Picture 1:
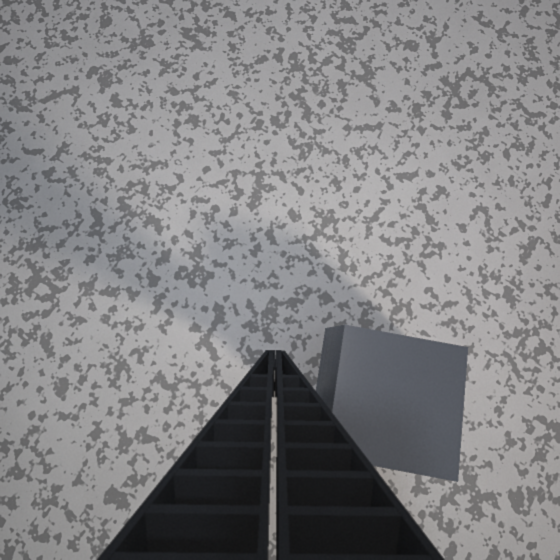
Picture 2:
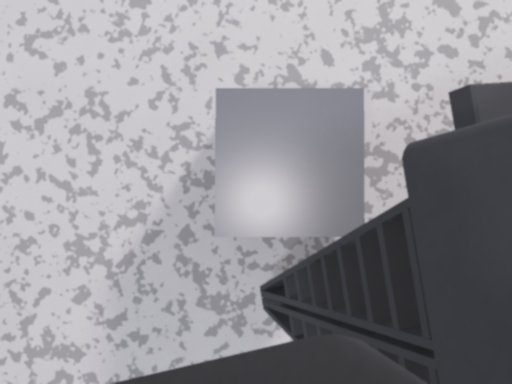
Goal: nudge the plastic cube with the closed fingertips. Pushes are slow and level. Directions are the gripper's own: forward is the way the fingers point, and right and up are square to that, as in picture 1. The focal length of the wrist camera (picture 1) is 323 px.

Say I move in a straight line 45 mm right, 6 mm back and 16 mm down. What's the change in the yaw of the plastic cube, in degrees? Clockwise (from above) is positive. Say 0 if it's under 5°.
-48

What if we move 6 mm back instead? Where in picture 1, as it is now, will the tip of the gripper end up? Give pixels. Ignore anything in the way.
(274, 370)

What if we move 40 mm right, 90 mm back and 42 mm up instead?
(521, 391)
